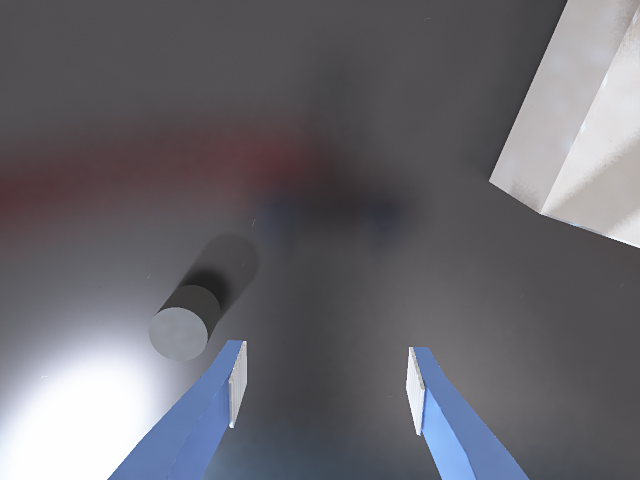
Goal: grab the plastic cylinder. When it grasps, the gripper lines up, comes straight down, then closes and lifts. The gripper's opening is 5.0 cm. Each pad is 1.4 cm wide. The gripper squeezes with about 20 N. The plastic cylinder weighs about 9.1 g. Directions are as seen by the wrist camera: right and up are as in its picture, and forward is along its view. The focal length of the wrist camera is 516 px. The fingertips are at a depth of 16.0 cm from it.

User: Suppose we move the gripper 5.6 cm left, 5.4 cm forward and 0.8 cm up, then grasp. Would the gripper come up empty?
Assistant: No
